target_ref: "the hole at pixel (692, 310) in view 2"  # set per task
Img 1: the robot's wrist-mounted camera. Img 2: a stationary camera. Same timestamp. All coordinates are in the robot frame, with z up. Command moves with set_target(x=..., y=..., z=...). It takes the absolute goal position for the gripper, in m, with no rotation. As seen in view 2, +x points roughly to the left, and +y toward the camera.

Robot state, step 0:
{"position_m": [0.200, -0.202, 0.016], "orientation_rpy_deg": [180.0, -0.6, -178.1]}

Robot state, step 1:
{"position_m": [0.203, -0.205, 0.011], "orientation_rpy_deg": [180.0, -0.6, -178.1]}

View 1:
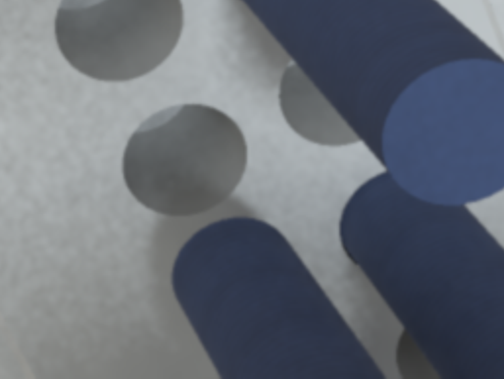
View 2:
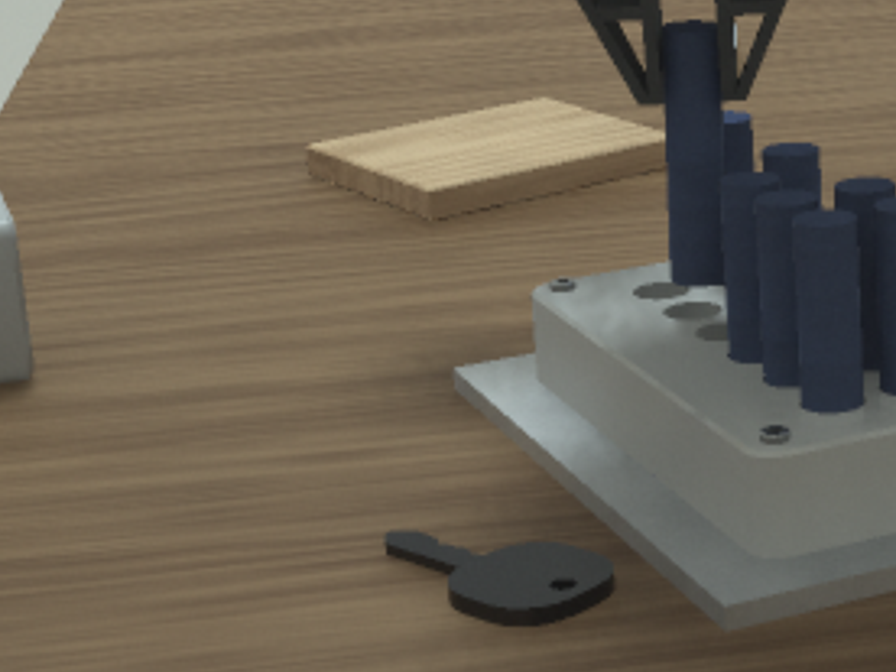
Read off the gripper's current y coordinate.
-0.205
